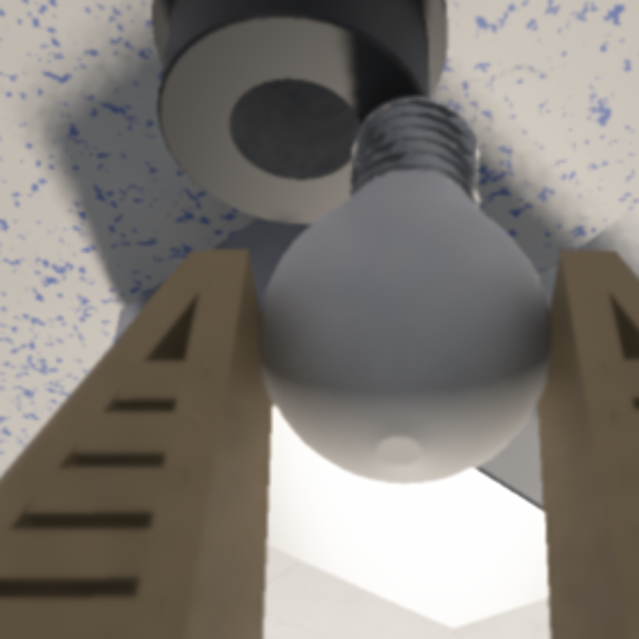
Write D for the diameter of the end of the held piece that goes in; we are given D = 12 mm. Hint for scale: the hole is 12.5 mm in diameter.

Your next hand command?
Tilt the held piece's tail end 3° right and 9° farther from the camera, pivoting on its leading end. Shift the held piece 1.15 cm left. Then push it straight in.

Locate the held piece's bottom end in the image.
(416, 149)

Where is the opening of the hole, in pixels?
(295, 132)

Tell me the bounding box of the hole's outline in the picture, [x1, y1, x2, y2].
[229, 78, 360, 180]

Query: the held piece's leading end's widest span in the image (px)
121

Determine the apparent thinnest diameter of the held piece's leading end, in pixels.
104

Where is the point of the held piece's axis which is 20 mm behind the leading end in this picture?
(408, 290)

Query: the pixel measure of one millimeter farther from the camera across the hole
8.1

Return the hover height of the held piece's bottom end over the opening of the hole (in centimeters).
0.19

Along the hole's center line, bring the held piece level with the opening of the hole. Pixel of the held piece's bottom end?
(416, 135)

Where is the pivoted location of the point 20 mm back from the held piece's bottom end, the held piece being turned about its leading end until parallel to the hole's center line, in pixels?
(418, 316)
